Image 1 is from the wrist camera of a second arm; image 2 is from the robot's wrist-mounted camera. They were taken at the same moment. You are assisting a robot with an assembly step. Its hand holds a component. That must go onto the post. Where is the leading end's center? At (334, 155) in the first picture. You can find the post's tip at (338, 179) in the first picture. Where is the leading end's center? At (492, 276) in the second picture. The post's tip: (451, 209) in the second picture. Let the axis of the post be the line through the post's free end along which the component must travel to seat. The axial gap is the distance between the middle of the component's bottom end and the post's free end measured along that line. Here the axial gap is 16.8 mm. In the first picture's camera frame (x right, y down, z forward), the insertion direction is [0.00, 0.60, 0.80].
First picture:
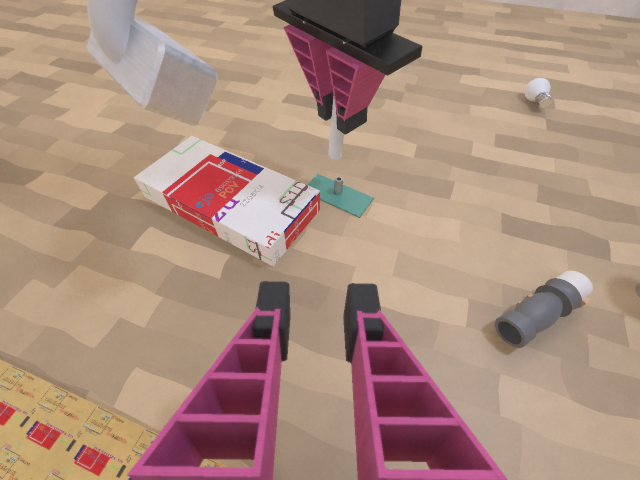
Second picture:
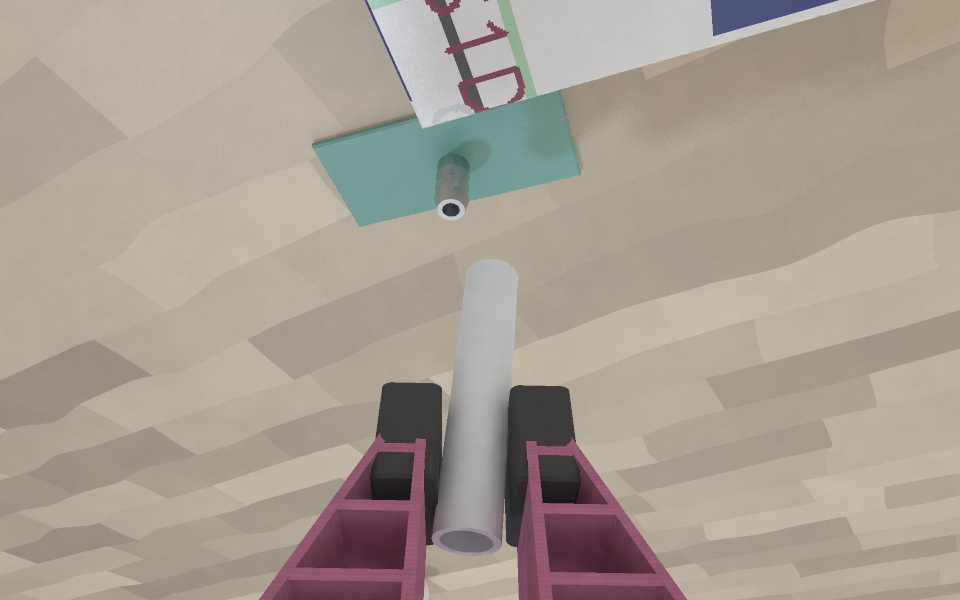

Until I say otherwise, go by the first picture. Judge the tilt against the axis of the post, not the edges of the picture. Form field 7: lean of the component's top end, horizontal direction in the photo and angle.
Right, 3°
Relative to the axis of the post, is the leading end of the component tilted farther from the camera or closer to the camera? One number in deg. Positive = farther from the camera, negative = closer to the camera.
3
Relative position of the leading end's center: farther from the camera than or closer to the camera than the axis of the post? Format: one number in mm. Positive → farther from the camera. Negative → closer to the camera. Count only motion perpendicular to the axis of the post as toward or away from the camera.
8.1
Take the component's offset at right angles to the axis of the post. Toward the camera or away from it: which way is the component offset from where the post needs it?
Away
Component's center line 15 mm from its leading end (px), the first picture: (336, 139)
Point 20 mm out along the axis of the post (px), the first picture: (340, 158)
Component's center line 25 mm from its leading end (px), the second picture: (482, 379)
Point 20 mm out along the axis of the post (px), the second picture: (447, 278)
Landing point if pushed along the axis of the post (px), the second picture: (491, 219)
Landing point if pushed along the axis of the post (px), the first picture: (334, 172)
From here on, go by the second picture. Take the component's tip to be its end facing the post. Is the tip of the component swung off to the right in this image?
Yes.
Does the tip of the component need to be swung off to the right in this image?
No.
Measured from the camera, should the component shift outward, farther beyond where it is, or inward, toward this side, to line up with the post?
Inward
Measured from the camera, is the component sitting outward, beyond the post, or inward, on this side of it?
Outward
